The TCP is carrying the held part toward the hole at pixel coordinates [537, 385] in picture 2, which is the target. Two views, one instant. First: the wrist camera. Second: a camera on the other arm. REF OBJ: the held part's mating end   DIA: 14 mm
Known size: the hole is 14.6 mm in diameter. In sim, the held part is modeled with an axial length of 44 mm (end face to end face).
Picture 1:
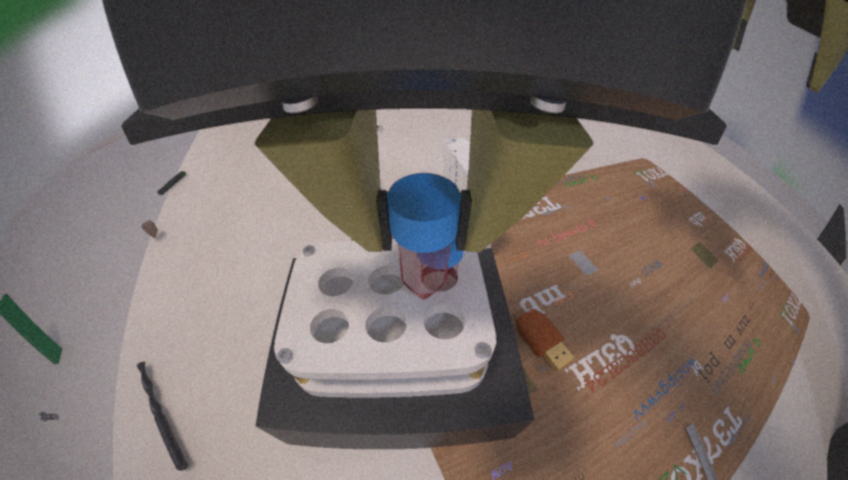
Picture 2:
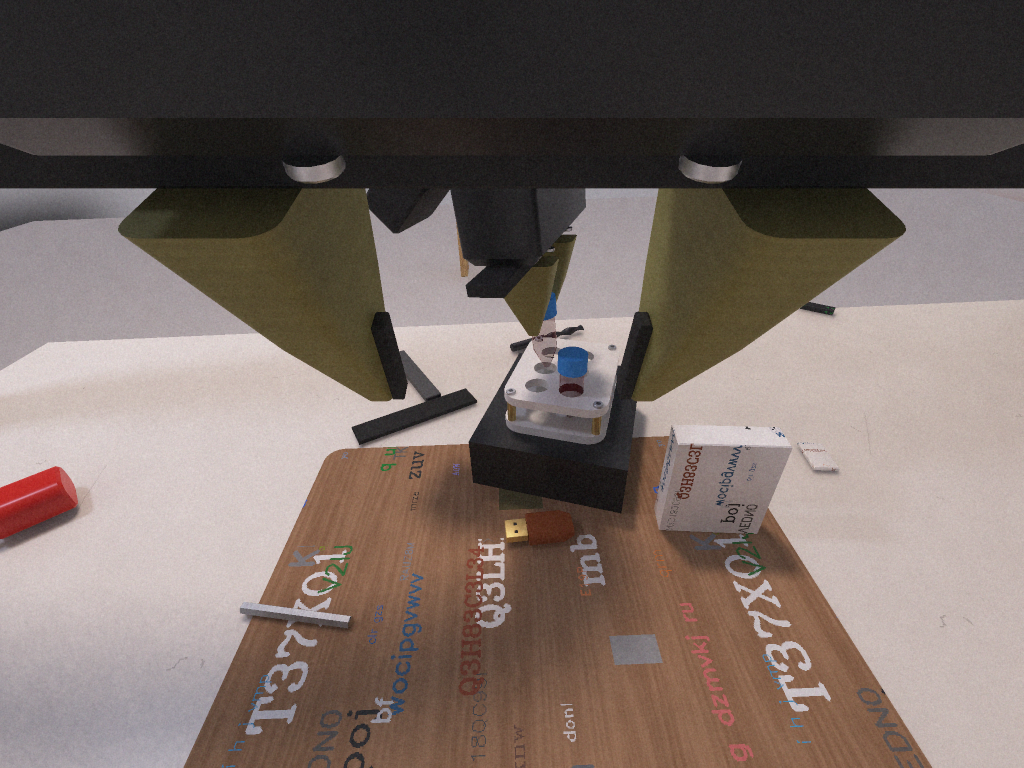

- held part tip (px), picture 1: [423, 295]
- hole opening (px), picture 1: [444, 321]
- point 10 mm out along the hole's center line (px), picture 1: [445, 305]
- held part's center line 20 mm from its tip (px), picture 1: [423, 258]
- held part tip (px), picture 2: [547, 365]
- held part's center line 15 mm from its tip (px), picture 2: [544, 343]
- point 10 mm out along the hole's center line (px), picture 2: [537, 371]
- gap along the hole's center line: 10.4 mm
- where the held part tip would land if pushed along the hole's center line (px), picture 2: [546, 380]
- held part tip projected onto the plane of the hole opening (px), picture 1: [424, 312]
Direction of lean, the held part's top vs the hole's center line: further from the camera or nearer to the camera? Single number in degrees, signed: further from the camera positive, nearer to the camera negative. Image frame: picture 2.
1
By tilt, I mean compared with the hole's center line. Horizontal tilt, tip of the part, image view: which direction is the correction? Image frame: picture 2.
Left
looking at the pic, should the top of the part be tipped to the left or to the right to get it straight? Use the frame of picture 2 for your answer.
right
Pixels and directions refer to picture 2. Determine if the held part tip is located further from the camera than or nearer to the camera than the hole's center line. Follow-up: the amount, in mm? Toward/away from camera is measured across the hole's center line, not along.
5.6 mm further
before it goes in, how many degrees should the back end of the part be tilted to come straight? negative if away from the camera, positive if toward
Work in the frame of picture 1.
-6°
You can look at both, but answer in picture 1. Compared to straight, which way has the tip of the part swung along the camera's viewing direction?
Away from the camera
